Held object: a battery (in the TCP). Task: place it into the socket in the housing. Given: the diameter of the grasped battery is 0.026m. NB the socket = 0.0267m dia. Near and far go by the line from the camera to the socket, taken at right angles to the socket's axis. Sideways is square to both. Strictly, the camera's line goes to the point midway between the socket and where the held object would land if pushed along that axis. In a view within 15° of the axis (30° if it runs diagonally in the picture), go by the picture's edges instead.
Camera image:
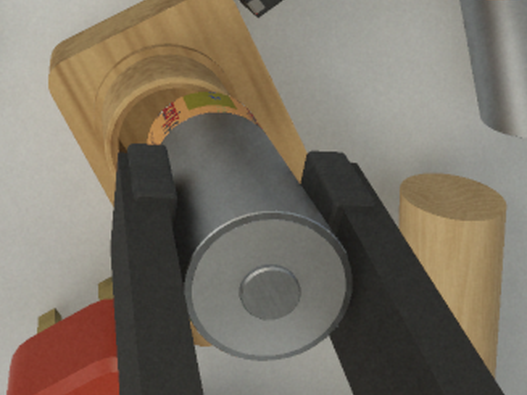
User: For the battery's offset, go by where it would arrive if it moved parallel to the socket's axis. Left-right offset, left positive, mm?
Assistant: -5.8 mm
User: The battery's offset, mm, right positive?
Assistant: 5.8 mm
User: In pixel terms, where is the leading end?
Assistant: (203, 145)
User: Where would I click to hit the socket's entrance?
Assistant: (176, 145)
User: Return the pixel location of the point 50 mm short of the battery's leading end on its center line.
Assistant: (268, 289)
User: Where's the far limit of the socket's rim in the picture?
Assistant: (196, 194)
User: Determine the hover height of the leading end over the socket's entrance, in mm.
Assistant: 2.0 mm
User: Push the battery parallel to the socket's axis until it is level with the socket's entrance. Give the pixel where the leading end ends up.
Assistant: (202, 141)
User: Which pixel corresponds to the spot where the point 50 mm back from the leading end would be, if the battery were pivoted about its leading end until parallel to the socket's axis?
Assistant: (268, 289)
